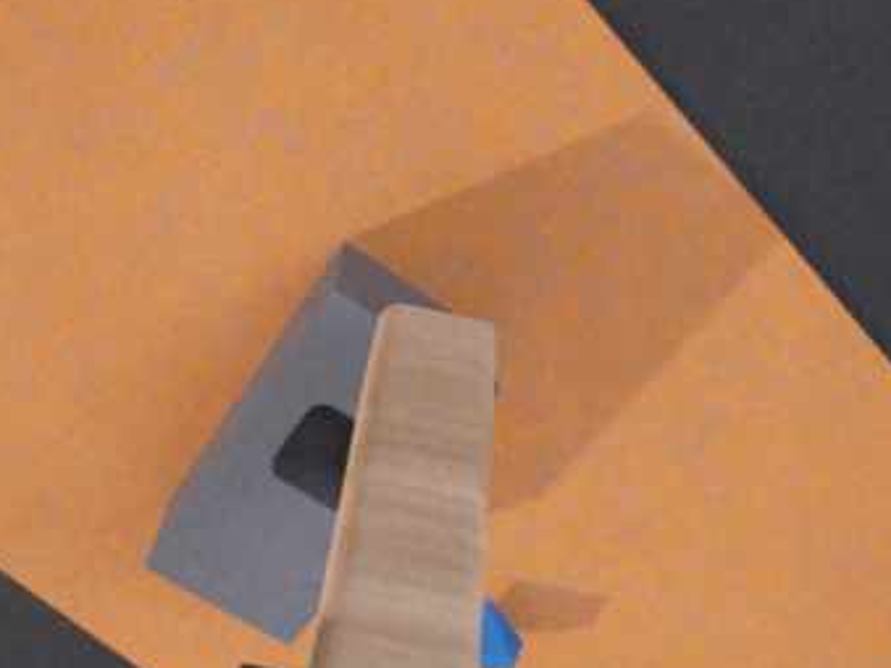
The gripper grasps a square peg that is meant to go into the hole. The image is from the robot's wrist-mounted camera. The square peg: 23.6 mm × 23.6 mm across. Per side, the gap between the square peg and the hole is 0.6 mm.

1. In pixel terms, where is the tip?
[429, 359]

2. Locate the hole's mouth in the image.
[332, 459]

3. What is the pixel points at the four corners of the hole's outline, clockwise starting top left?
[317, 396], [402, 448], [346, 518], [263, 470]

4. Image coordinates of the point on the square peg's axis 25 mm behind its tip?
[418, 442]

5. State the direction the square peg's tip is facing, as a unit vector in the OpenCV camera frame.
[0.15, -0.70, 0.70]

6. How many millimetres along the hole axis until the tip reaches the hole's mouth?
27 mm

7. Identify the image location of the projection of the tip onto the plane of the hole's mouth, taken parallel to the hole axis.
[426, 310]

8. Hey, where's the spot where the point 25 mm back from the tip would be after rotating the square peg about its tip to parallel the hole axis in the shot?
[432, 415]

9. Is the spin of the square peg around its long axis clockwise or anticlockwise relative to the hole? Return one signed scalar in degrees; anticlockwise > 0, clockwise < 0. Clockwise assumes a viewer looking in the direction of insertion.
23

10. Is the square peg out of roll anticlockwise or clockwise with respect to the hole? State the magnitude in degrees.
anticlockwise, 23 degrees

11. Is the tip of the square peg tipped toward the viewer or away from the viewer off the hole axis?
toward

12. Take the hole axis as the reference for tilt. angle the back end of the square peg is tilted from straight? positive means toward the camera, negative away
-14°

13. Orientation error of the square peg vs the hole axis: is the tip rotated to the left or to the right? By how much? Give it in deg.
right, 5 degrees

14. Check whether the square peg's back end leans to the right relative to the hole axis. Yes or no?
no

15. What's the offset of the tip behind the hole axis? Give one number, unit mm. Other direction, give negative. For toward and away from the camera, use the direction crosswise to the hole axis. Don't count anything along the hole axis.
-40

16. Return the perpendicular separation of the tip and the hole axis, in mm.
45 mm

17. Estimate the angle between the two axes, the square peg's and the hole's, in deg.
15 degrees
